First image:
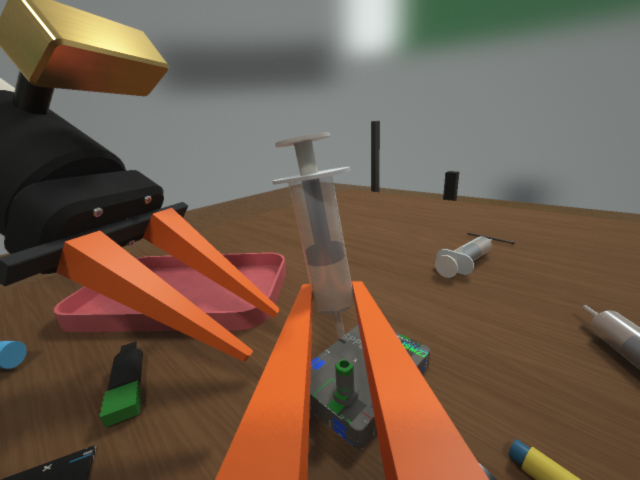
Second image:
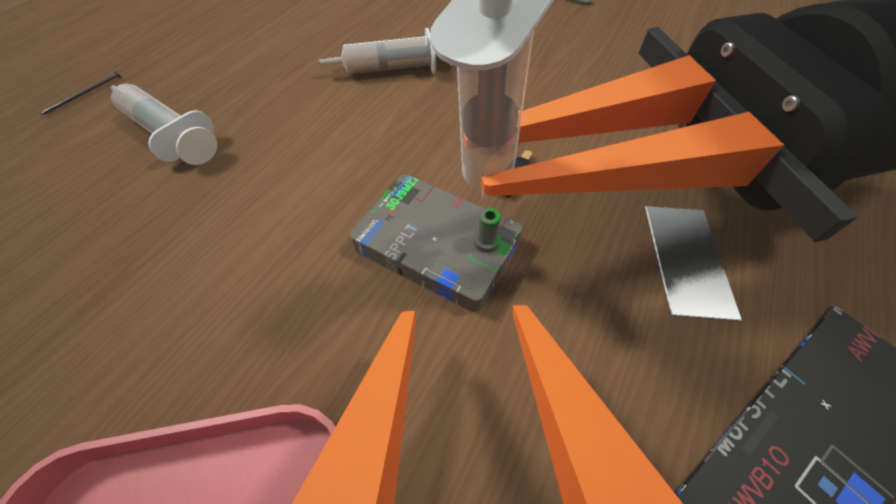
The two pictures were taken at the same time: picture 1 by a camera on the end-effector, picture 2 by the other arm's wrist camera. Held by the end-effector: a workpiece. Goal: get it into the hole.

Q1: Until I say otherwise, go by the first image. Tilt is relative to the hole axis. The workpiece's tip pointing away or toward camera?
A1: toward

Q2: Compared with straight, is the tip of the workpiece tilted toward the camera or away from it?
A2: The tip is tilted 5° toward the camera.

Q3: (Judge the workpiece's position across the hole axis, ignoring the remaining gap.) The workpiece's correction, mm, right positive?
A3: 1 mm

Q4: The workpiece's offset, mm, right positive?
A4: -1 mm

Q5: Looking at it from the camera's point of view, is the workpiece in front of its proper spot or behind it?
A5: behind

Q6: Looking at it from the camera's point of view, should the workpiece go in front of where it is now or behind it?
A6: front

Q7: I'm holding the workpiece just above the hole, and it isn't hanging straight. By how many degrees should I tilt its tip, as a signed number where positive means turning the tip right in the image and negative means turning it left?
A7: -8°

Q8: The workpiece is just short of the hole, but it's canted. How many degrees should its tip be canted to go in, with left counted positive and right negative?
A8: +8°

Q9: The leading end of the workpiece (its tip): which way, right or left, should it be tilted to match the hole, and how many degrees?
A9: Left, 8°
